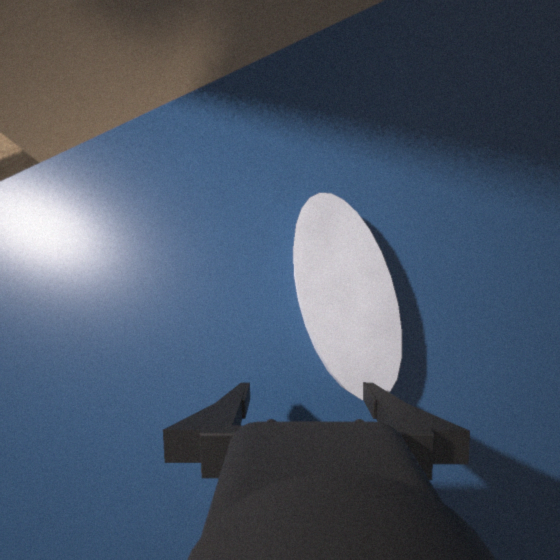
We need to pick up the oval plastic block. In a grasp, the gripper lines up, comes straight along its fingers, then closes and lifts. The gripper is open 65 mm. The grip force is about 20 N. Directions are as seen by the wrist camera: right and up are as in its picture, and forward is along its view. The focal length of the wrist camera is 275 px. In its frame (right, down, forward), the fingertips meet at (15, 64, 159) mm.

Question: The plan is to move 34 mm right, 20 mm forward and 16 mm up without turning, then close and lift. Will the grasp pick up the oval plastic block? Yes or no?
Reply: Yes

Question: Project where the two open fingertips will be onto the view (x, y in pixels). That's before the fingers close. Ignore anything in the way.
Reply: (305, 354) and (406, 353)

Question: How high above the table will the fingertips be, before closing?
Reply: 6 mm

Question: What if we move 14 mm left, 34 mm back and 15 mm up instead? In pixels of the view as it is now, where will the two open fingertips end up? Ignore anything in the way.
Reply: (212, 388) and (355, 387)

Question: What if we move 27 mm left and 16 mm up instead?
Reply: (203, 362) and (315, 362)

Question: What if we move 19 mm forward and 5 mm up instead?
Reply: (253, 371) and (353, 371)

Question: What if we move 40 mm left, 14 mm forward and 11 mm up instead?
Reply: (189, 364) and (292, 364)
